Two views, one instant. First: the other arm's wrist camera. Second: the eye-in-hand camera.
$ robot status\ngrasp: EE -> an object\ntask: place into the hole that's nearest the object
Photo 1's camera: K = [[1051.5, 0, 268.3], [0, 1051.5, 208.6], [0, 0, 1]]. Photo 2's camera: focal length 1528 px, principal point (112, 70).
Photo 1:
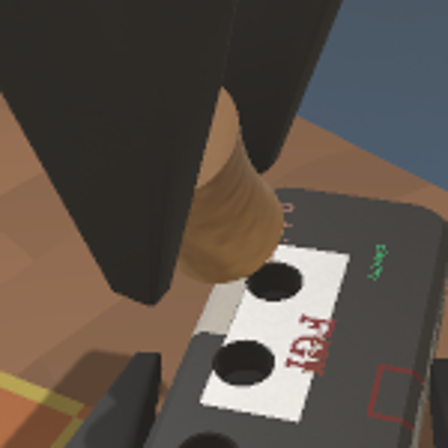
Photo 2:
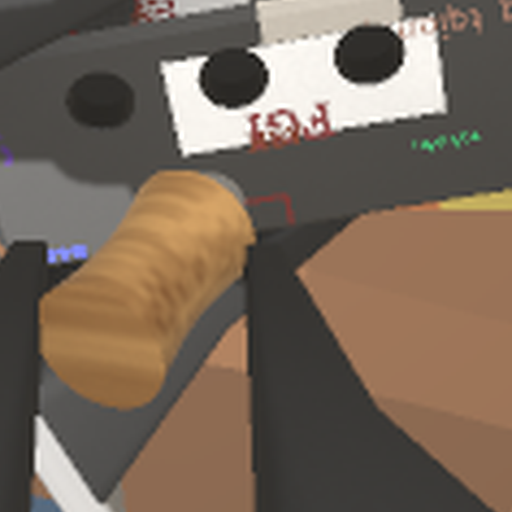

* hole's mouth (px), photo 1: (243, 362)
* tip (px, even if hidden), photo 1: (235, 246)
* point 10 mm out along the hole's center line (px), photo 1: (240, 306)
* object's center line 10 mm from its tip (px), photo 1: (212, 208)
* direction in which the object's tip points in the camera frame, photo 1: [0.21, 0.43, 0.88]
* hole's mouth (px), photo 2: (233, 78)
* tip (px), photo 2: (216, 199)
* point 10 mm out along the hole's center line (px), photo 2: (237, 124)
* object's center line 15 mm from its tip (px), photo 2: (151, 281)
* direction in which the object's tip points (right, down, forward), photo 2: [0.47, -0.45, 0.76]
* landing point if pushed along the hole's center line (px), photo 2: (210, 88)
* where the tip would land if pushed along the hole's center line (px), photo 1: (243, 380)
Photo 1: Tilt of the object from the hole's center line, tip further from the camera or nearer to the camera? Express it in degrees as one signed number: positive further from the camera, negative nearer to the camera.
24
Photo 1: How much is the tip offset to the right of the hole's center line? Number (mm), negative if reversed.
-0.2
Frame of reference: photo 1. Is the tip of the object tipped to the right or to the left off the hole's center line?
right
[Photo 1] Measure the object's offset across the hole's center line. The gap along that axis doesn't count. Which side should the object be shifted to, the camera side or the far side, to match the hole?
The far side, 3.0 mm.
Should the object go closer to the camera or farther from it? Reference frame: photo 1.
Farther
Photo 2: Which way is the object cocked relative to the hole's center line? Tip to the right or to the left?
right
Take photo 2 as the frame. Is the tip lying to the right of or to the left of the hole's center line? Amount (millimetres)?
left, 2.8 mm
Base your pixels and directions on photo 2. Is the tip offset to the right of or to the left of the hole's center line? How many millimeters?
left, 2.8 mm
